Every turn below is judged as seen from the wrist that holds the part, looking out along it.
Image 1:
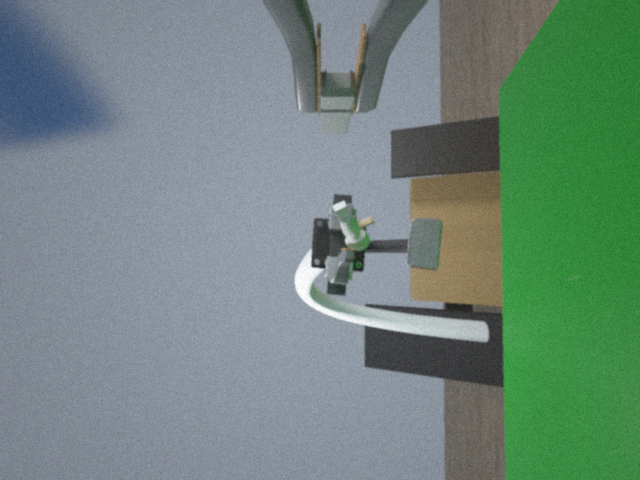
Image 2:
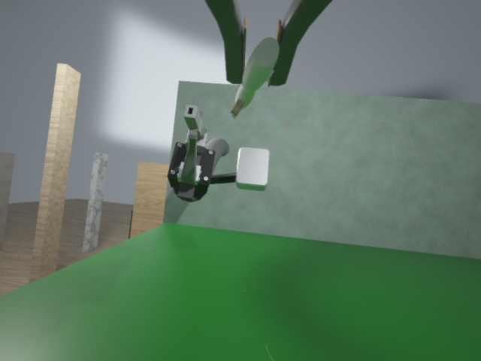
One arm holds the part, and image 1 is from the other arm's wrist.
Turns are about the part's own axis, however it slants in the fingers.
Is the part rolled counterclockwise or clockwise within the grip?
Clockwise

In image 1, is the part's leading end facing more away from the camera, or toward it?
Toward
